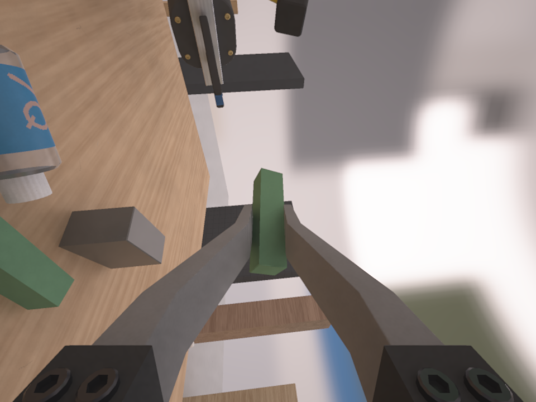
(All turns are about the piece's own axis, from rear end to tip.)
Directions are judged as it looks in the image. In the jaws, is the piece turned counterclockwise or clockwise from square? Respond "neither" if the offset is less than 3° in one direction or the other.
Clockwise
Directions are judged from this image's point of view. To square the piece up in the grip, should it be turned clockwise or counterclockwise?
Counterclockwise
